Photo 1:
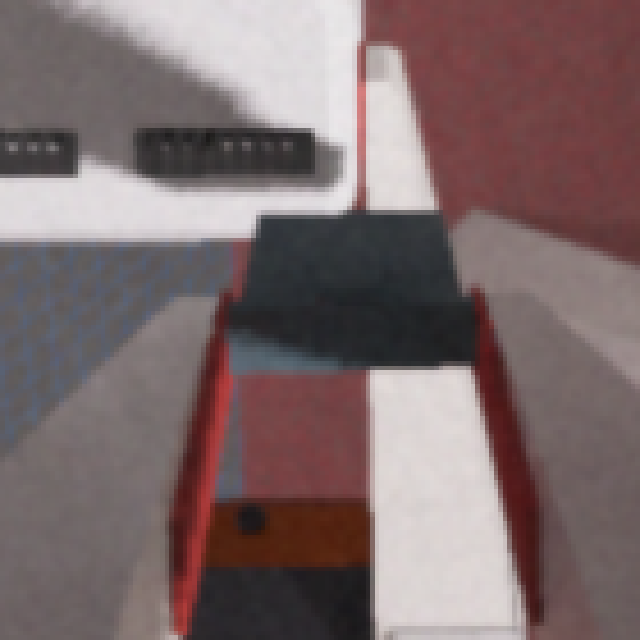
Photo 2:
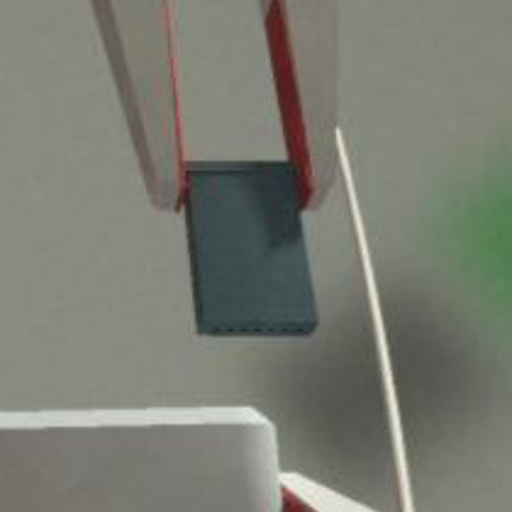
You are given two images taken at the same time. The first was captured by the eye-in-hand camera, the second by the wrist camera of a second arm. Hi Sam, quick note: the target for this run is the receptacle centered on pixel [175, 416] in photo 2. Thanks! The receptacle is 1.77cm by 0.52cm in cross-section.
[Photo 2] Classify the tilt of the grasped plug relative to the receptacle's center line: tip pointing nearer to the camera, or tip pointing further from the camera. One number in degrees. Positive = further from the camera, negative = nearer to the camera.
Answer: -12
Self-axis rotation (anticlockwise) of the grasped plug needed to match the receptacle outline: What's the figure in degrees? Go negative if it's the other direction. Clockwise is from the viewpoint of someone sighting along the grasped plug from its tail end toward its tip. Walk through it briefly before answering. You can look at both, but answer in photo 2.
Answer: Across its tip, its midline runs from [199, 330] to [315, 330]
Matched to the receptacle, that would run from [199, 330] to [316, 330]
So it's rolled about 0°
So: 0
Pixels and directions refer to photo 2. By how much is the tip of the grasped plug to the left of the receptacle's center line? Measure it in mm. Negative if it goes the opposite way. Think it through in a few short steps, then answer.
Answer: Tip at [257, 330], receptacle at [175, 416]
Gap along the axis ≈ 11.9 mm
Pushed straight in, it lands at [265, 411]
Its miss has a component of 90.2 px to the right
Scale that way ≈ 7.13 px/mm
Offset = 90.2 / 7.13 = 12.7 mm
So: -12.7
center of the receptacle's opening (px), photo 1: [225, 152]
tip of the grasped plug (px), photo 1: [350, 234]
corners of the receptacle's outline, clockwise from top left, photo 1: [132, 128], [315, 126], [316, 176], [135, 177]
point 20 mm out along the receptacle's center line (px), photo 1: [204, 251]
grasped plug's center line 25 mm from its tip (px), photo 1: [351, 323]
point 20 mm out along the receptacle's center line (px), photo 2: [165, 284]
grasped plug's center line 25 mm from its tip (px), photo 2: [237, 188]
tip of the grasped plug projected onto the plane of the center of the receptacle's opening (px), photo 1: [352, 176]
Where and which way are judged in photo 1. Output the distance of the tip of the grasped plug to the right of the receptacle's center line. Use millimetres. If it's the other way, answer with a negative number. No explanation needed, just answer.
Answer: 12.6
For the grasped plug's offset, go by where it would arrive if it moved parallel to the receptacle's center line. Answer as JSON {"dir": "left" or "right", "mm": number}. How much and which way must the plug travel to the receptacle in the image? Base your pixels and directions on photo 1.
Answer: {"dir": "left", "mm": 12.6}
